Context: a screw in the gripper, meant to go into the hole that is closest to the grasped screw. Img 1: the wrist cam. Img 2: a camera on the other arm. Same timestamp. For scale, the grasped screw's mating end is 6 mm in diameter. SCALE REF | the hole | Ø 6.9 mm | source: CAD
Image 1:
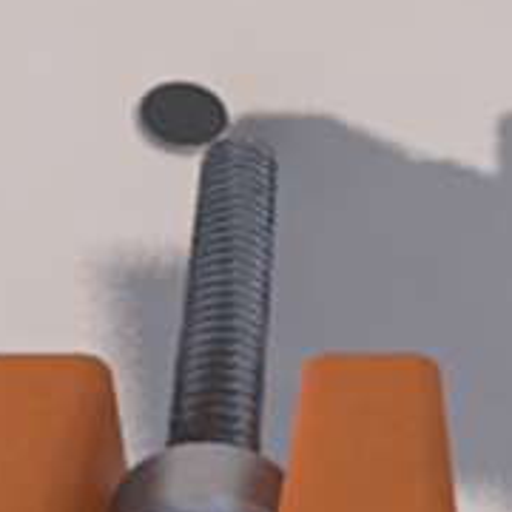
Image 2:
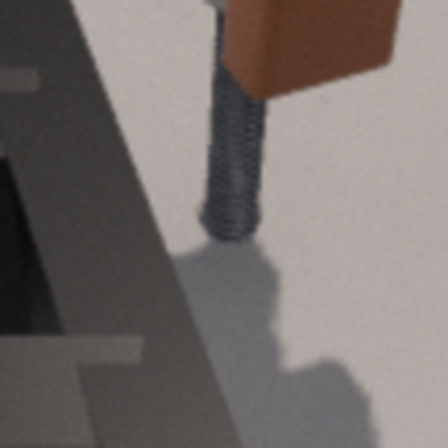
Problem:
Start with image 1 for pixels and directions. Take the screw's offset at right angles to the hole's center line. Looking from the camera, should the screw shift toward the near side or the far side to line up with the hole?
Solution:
Near side

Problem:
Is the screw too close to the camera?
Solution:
No.

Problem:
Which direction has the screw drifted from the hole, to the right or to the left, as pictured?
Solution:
It has drifted to the right.

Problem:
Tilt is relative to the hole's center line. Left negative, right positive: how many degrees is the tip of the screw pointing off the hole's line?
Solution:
-3°

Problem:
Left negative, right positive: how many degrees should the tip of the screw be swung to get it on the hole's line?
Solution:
3°

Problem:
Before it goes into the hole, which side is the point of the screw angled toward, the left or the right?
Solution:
It's angled toward the left.
